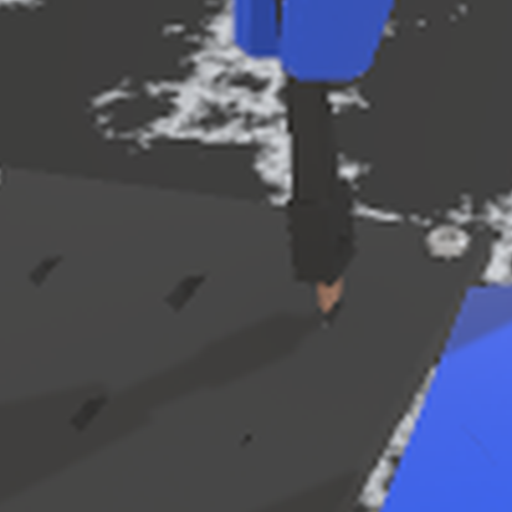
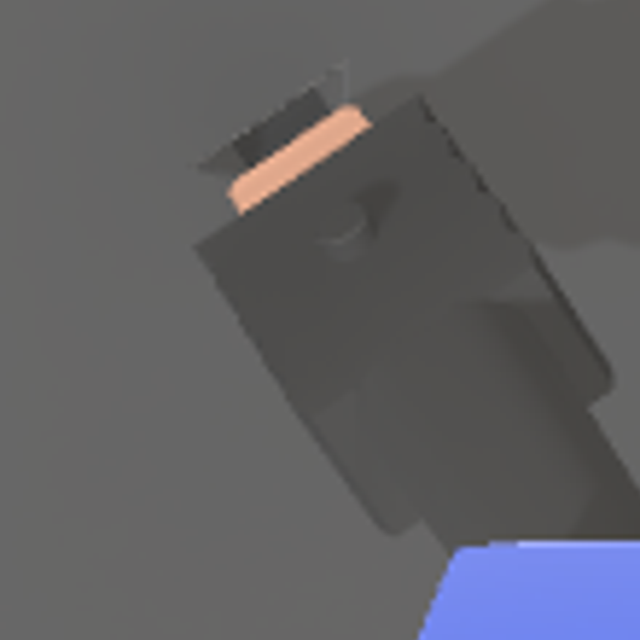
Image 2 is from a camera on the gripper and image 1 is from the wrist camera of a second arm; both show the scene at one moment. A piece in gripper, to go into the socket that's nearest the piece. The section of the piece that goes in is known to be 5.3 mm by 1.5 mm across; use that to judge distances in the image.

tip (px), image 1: (329, 303)
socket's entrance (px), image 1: (330, 313)
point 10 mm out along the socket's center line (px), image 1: (323, 254)
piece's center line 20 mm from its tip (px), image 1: (316, 180)
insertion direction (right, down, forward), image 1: [0.01, 0.81, 0.59]
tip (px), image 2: (297, 158)
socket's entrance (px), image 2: (287, 136)
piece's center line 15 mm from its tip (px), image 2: (428, 350)
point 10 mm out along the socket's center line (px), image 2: (371, 259)
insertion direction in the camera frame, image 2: [-0.35, -0.53, 0.77]
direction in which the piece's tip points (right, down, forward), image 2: [-0.35, -0.53, 0.77]
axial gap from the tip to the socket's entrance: 1.7 mm
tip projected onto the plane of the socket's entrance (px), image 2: (284, 138)
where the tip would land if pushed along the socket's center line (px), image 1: (330, 312)
